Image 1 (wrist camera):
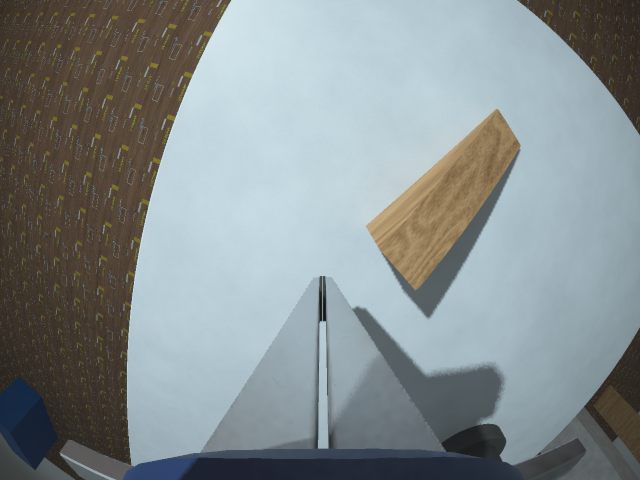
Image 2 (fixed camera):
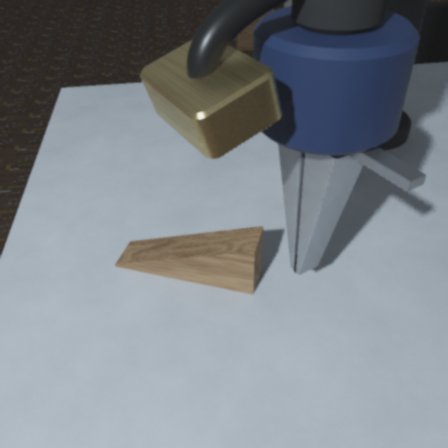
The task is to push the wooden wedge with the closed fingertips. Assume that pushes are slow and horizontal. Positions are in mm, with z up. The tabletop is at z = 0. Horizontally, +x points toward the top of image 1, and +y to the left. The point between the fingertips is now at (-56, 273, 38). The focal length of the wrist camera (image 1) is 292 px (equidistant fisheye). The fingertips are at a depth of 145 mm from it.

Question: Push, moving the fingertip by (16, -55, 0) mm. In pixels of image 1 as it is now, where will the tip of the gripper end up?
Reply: (431, 259)

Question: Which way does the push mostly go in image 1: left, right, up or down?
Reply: right

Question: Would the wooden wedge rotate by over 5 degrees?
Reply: Yes.

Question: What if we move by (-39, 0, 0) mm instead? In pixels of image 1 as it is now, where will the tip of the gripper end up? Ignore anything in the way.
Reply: (322, 352)

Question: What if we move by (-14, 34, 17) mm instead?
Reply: (251, 330)

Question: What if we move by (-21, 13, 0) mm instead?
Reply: (298, 326)

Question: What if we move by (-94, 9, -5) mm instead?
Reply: (308, 408)

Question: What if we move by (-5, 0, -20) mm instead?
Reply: (322, 283)
